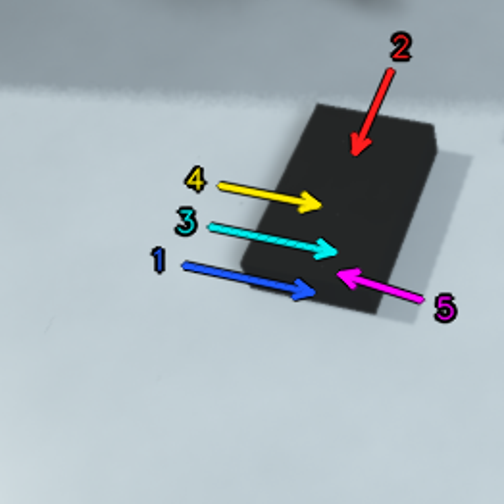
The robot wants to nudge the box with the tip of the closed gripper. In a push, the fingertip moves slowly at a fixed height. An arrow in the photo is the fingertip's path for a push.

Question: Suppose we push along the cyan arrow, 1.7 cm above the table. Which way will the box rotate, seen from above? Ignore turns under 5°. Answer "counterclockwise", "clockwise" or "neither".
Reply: counterclockwise
